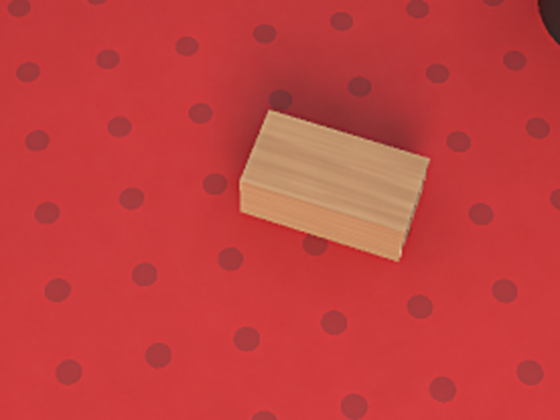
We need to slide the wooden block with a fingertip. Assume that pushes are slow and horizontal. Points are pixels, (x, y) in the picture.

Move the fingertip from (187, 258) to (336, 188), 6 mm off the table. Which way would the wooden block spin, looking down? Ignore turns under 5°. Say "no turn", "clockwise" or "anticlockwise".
clockwise
